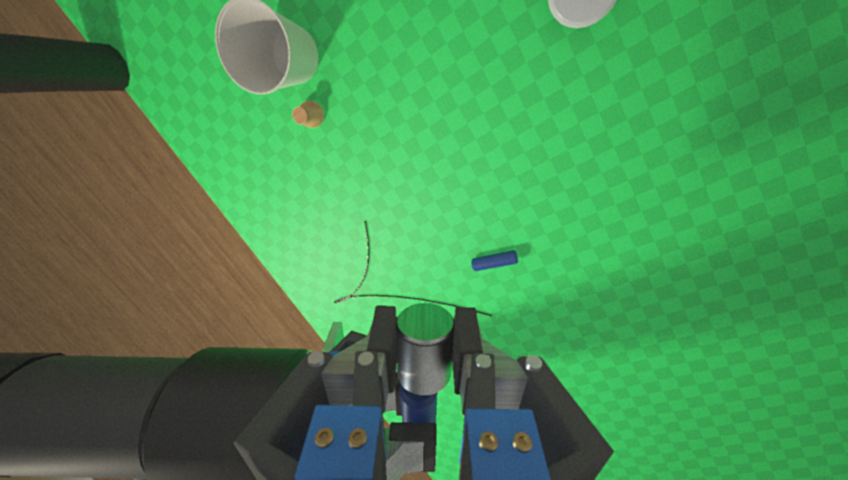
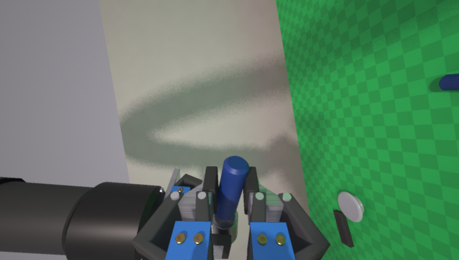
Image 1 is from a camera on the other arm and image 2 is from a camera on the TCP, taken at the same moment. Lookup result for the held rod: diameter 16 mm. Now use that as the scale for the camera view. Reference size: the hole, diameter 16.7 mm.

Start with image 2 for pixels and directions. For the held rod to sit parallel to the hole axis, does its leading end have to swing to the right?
yes
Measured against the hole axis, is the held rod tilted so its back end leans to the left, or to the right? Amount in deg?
right, 9°
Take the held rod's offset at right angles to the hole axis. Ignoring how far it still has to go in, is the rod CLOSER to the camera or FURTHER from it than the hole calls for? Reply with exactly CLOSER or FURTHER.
CLOSER
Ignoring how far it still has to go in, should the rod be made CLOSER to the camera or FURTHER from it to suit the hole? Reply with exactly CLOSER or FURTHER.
FURTHER
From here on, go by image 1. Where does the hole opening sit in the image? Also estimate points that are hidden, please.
[424, 372]
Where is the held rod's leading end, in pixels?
[418, 386]
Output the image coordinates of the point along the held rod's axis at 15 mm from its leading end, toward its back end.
[419, 405]
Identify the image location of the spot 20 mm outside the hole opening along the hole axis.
[423, 404]
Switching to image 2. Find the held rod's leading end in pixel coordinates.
[224, 211]
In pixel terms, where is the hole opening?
[224, 215]
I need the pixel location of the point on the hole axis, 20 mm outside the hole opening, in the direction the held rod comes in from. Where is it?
[224, 200]
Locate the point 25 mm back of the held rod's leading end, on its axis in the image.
[230, 190]
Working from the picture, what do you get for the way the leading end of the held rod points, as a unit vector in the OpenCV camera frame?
[-0.16, 0.83, 0.54]
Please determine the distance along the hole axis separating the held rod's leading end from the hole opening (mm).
9.0 mm
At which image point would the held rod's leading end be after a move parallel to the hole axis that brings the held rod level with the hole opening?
[224, 218]
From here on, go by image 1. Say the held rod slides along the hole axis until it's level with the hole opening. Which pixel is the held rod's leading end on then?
[418, 371]
